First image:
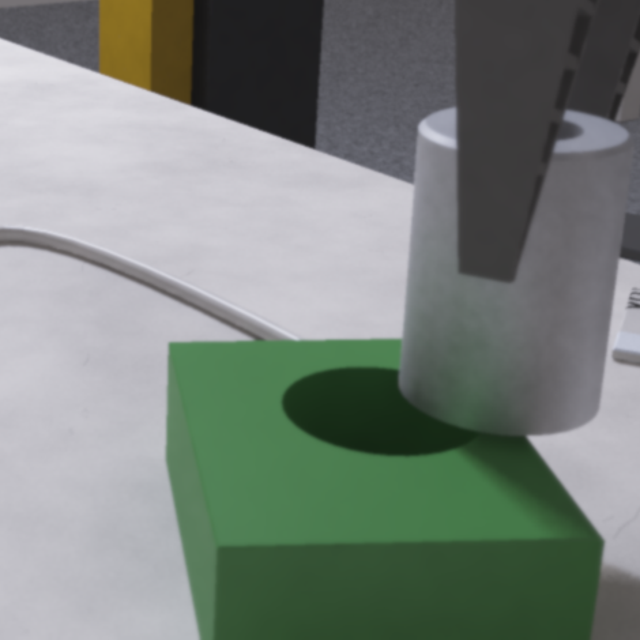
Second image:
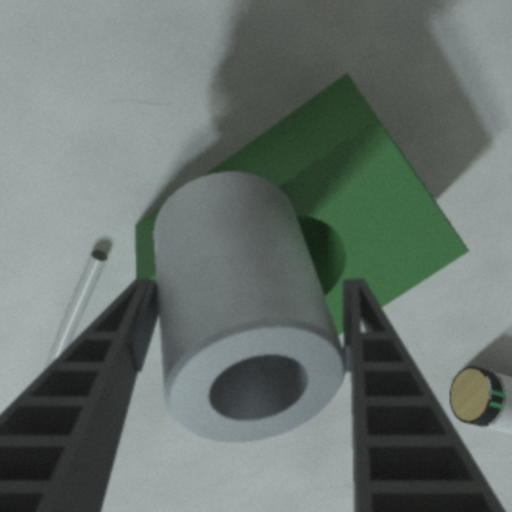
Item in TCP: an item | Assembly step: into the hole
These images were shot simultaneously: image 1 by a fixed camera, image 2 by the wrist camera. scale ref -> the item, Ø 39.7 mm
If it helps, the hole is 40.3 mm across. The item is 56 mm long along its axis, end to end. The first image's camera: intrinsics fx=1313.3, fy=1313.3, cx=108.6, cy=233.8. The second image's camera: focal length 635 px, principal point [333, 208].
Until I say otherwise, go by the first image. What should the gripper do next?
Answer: Move the item 22 mm left and 11 mm to the near side. Then guide it straight in.
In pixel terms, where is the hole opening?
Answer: [381, 408]
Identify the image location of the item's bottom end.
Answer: [497, 391]
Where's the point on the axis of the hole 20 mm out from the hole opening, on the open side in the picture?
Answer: [389, 317]
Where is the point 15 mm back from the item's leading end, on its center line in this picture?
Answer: [504, 323]
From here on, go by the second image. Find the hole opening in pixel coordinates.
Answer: [283, 267]
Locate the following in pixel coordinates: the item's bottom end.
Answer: [226, 231]
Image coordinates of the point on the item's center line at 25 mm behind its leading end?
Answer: [239, 291]
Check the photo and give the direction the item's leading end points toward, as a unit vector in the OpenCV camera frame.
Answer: [-0.26, -0.58, 0.77]
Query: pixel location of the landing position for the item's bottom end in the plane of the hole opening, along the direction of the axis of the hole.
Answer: [225, 227]
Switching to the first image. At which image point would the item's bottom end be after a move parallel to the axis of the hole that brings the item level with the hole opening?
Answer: [496, 399]
